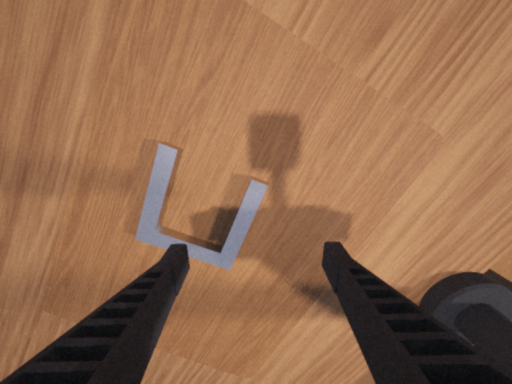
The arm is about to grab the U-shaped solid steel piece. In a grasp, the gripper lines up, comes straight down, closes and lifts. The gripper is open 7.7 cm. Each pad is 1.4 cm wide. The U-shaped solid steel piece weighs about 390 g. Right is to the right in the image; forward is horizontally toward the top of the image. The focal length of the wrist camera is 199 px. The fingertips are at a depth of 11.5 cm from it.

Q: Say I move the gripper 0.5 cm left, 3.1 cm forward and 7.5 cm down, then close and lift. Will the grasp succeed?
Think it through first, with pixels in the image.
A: Open fingertips: (205, 172) and (292, 171)
Their height above the table: 0.8 cm
Way in: clear.
The fingers overlap it by 0.4 cm from their tips.
They only catch its edge, so the first finger pushes it aside.
Answer: No.
